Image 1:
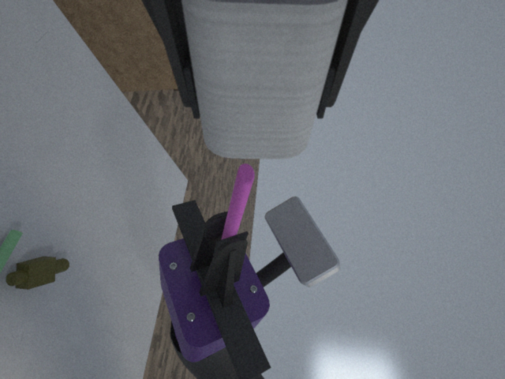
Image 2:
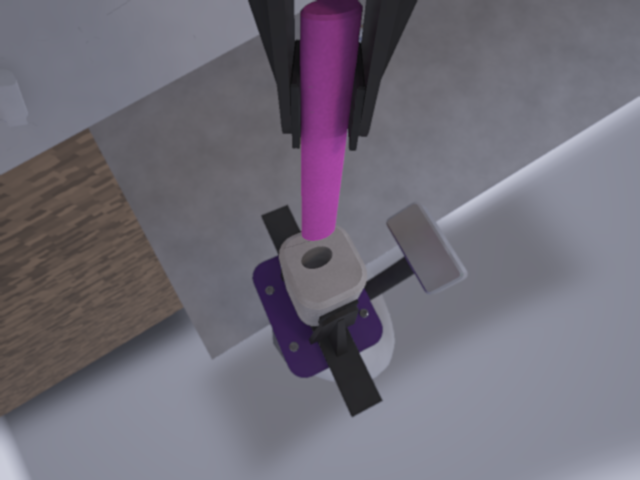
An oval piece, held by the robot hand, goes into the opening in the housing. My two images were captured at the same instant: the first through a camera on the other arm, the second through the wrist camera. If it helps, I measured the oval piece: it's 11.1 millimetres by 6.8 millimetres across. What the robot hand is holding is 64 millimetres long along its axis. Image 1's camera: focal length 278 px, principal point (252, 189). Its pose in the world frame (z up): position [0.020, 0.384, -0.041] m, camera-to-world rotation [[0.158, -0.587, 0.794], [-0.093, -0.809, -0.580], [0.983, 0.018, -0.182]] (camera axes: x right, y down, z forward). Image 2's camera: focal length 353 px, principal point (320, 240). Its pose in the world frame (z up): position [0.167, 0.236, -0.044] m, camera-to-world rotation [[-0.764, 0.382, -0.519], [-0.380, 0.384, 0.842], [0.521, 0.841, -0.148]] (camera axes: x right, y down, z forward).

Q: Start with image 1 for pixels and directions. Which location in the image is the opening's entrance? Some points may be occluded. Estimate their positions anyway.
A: (247, 125)

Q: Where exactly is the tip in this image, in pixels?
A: (246, 172)

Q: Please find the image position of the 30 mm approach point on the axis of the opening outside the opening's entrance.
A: (246, 181)

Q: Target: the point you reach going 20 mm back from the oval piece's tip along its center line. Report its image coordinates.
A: (237, 203)

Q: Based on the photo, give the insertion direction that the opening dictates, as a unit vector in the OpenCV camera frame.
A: [0.03, -0.57, -0.82]

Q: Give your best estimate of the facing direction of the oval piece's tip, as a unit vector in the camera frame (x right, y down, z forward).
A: [0.20, -0.63, -0.75]

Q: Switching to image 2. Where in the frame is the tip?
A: (318, 231)

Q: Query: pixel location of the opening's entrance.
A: (316, 257)

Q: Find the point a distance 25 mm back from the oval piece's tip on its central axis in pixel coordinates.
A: (321, 174)

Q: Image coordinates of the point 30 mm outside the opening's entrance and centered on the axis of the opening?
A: (318, 223)

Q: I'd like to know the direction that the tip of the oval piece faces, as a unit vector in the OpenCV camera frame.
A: [-0.04, 0.56, 0.83]

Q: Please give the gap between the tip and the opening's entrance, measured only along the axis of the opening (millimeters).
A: 24.2

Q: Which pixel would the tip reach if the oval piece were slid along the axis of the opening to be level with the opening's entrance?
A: (316, 257)

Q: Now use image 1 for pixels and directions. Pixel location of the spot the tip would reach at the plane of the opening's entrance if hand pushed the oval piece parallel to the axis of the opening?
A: (247, 125)

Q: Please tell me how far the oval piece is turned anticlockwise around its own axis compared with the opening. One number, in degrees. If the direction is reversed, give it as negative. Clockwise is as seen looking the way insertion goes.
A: 0

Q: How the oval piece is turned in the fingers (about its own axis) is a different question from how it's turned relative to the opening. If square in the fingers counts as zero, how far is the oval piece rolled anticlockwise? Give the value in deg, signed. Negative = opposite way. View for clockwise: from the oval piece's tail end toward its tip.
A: 27

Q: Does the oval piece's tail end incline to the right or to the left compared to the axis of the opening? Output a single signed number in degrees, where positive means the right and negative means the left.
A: -10

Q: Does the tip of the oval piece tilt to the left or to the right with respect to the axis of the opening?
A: Right

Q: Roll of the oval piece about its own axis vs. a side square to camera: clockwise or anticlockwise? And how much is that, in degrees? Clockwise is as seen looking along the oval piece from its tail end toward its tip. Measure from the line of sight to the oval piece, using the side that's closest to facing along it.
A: 11° clockwise

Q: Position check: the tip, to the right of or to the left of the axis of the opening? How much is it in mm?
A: 0.0 mm

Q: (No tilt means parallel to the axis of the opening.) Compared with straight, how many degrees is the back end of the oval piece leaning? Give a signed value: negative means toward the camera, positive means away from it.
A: -6°

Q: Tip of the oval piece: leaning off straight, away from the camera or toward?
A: Away
